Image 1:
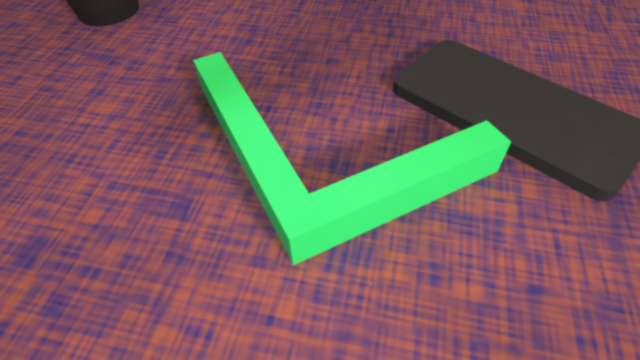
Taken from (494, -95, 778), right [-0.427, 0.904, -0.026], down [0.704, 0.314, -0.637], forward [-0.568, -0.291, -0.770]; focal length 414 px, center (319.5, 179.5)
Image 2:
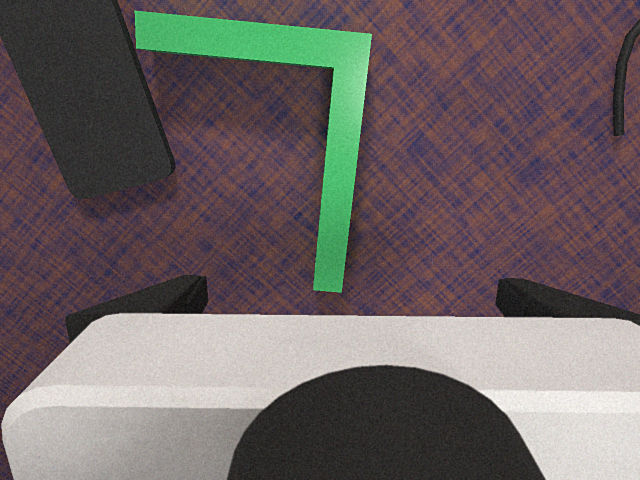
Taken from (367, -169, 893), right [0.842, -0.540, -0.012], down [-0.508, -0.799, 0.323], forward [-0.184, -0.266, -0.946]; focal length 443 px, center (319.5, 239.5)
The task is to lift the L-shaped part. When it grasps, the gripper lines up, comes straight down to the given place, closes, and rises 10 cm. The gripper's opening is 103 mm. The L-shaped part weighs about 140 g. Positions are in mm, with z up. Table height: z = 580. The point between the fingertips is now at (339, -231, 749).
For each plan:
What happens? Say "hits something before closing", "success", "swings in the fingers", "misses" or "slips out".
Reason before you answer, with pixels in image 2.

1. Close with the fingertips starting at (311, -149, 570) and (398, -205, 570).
Open fingertips: (242, 109) and (389, 110)
Their height above the table: -10 mm
Way in: a finger hits the table at (392, 104).
Answer: hits something before closing
